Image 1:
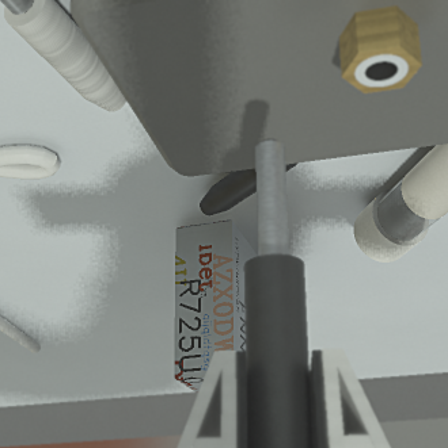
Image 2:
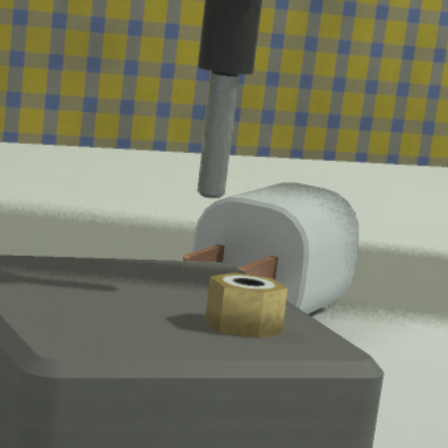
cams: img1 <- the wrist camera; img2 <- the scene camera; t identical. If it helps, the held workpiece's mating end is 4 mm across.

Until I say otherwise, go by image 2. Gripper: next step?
Move the held workpiece 6.8 mm to the right and 14.2 mm toward the viewer. Then guide it straight in.
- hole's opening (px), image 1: [381, 71]
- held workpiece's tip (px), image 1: [270, 144]
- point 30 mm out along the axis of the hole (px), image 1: [398, 276]
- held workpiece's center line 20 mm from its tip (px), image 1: [274, 280]
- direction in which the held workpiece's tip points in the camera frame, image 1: [-0.02, -0.95, 0.31]
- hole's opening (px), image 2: [248, 282]
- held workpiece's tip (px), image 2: [210, 196]
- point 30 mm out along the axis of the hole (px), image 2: [276, 60]
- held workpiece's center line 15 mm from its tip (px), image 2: [222, 91]
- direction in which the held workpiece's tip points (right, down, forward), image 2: [-0.13, 0.95, 0.29]
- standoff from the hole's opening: 8.6 mm
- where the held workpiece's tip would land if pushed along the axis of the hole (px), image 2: [203, 254]
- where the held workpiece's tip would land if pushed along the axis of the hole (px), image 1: [268, 90]
